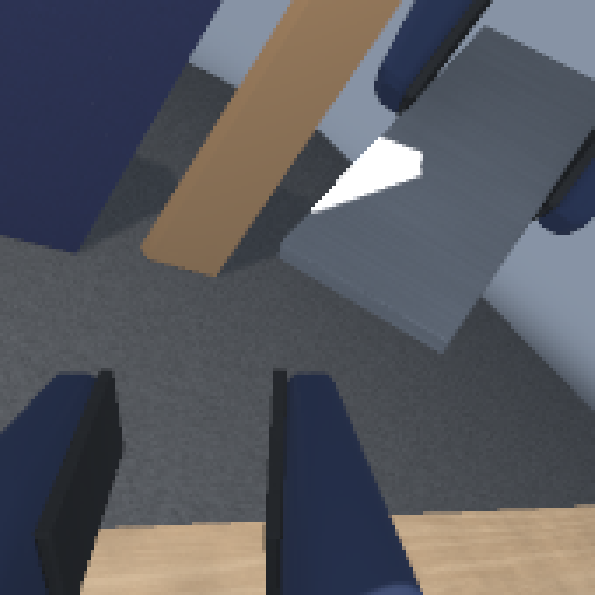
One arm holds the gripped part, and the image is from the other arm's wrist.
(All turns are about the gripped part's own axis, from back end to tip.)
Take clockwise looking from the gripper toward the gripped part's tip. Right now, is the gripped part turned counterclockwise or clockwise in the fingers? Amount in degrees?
Clockwise, 12 degrees
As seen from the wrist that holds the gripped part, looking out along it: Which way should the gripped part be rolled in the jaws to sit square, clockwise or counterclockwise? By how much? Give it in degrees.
Counterclockwise, 12 degrees
